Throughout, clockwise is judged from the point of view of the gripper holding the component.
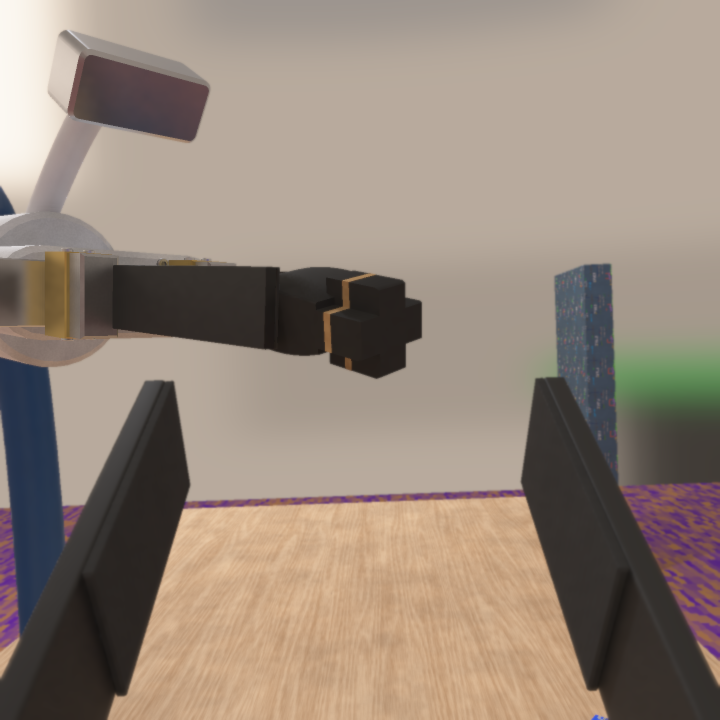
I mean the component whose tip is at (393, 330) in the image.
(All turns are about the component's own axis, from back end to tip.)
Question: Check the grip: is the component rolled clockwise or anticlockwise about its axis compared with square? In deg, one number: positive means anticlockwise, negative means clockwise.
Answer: -13.0
